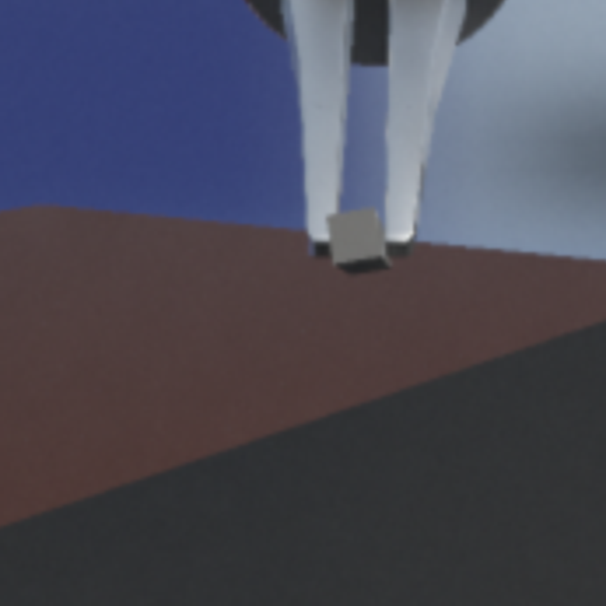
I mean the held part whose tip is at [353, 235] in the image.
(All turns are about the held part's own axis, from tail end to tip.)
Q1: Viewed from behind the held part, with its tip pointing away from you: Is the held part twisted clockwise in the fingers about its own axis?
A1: yes
